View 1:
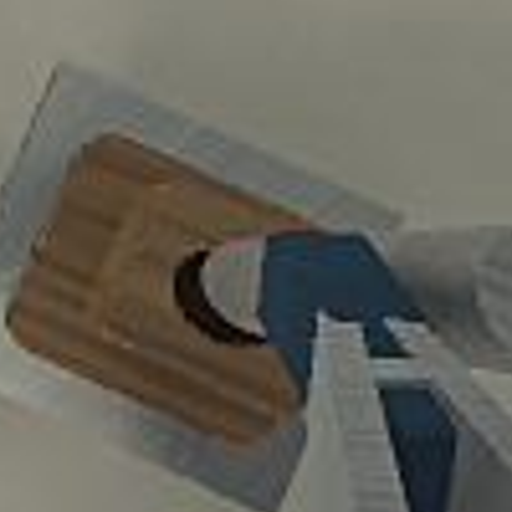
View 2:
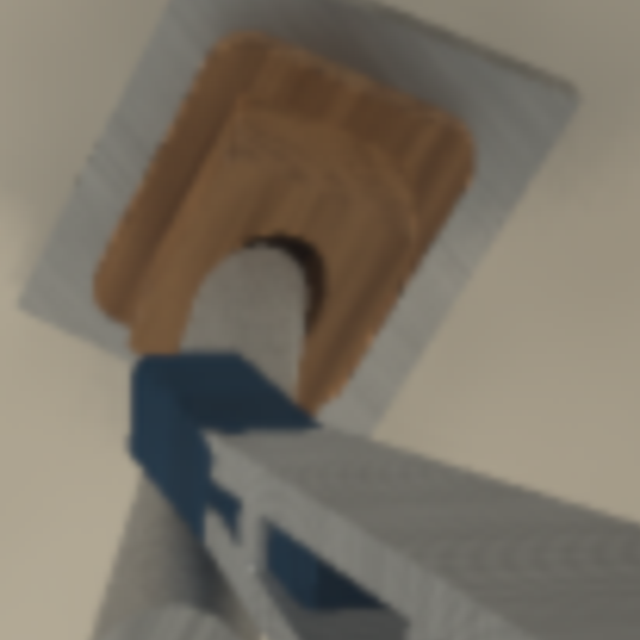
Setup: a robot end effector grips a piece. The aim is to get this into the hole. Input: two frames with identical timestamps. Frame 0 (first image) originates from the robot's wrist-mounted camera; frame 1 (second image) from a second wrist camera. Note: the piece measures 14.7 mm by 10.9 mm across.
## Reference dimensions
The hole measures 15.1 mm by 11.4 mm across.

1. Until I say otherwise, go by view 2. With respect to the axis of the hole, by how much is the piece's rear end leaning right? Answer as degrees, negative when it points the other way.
-1
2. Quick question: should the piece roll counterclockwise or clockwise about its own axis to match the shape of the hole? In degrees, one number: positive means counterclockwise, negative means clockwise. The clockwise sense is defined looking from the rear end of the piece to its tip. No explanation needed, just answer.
-3
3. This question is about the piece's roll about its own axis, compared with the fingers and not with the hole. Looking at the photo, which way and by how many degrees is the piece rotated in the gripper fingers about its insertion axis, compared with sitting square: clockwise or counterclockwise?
clockwise, 20°
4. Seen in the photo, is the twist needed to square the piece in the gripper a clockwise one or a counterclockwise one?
It's a counterclockwise twist.
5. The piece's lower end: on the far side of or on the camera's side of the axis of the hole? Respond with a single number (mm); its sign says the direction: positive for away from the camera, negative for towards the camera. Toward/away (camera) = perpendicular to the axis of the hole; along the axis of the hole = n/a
-1
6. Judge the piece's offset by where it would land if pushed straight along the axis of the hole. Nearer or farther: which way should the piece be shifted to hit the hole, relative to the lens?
Farther
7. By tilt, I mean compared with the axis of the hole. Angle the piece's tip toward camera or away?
toward
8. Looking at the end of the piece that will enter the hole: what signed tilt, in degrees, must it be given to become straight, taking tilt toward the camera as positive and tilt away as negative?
2°
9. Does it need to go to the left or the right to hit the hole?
right
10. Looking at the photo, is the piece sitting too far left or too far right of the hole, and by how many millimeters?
Too far left, 2 mm
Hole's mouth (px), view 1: (232, 297)
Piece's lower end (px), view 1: (261, 287)
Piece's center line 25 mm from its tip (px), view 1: (321, 290)
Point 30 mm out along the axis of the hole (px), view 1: (287, 305)
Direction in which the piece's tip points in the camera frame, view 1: [-0.03, 0.11, 0.99]
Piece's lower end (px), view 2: (248, 310)
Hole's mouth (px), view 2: (266, 296)
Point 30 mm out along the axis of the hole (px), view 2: (251, 399)
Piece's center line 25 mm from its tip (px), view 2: (231, 388)
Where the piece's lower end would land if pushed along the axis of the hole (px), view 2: (253, 282)
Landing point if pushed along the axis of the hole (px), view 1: (245, 285)
